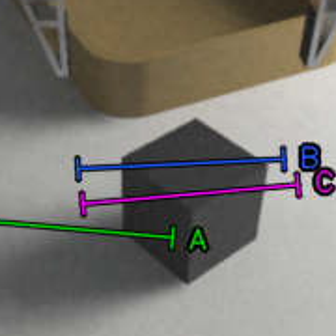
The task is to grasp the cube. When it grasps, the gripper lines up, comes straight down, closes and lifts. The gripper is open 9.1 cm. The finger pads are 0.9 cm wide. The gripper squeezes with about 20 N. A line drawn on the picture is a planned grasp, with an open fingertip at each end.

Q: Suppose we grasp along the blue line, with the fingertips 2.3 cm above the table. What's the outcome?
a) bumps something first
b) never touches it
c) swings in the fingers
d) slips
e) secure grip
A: d
